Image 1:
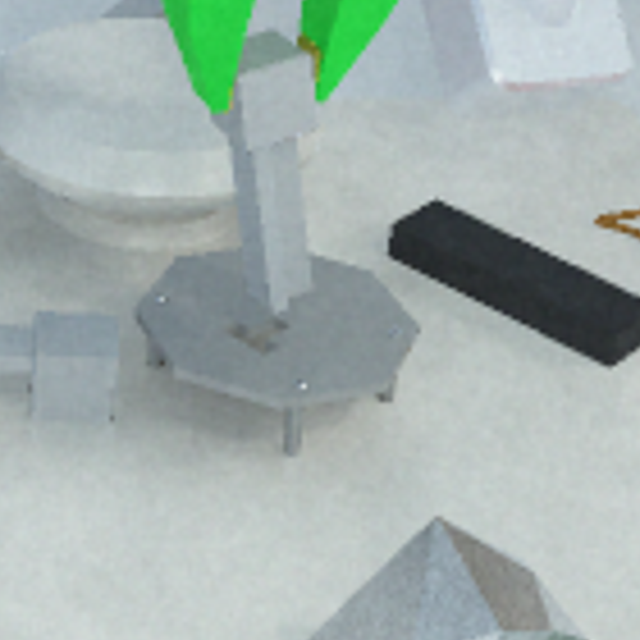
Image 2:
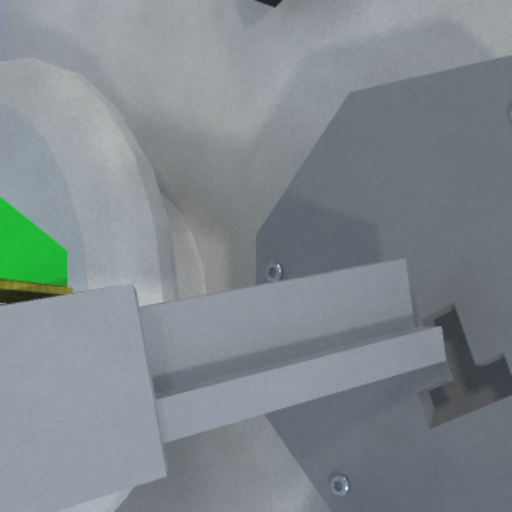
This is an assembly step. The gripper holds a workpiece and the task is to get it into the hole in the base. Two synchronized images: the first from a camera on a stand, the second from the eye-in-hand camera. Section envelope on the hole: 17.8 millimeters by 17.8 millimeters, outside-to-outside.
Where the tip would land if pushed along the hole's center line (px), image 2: (431,312)
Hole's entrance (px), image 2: (454,360)
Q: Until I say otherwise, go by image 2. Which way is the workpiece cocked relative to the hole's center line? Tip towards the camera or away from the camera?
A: Towards
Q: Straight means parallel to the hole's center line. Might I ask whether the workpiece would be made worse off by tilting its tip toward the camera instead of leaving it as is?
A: Yes
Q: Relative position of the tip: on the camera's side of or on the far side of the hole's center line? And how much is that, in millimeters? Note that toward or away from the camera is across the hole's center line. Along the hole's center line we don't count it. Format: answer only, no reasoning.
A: Far side, 5 mm
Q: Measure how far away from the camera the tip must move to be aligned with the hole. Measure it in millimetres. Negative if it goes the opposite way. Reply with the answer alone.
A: -5
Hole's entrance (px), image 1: (262,331)
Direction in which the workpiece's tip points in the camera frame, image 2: [0.76, -0.22, 0.61]
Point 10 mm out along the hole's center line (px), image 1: (266,303)
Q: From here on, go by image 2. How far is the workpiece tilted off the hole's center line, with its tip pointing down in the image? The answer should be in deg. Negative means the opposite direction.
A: -10
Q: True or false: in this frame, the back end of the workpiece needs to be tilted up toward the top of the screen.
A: True
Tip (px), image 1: (284,294)
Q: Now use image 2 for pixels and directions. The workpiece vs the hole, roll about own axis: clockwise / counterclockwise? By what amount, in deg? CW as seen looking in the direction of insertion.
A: Clockwise, 20°
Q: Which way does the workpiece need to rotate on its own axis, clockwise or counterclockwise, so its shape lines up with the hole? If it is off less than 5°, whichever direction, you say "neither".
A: Counterclockwise
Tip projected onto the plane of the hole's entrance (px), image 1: (281,319)
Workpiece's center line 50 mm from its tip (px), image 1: (267,145)
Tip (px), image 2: (399,311)
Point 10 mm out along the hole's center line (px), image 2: (419,362)
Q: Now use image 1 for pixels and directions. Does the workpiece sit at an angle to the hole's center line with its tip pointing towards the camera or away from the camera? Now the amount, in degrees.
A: Towards, 1°
